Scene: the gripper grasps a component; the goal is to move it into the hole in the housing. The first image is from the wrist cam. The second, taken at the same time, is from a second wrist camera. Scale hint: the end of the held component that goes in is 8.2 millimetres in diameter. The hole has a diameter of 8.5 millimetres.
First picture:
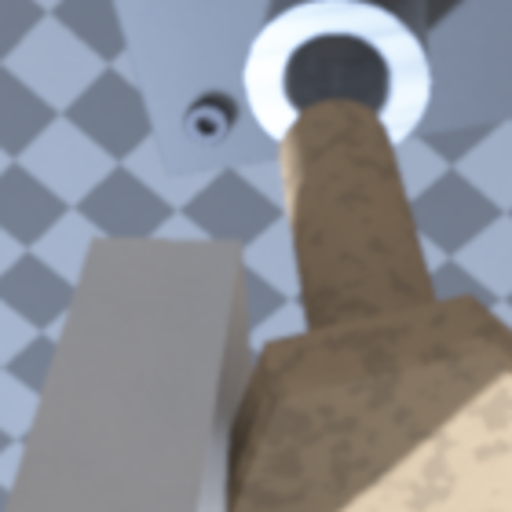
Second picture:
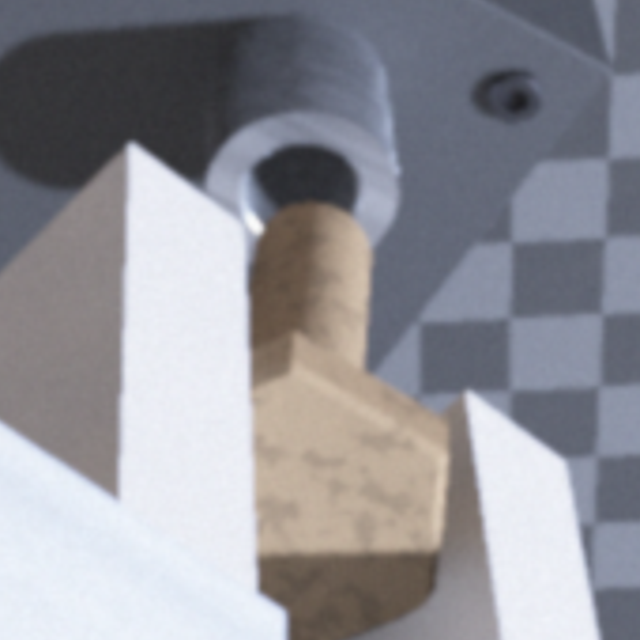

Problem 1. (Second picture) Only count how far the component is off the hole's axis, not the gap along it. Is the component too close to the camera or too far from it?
Too close
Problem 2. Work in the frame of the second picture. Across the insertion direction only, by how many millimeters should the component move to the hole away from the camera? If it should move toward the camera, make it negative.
+0.7 mm
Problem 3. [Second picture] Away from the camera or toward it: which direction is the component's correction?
Away from the camera.
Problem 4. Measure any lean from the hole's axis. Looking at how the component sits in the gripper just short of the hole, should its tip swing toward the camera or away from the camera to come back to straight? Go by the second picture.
Its tip should swing 8° toward the camera.
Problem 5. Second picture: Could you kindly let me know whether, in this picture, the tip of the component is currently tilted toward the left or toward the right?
The tip is tilted toward the right.
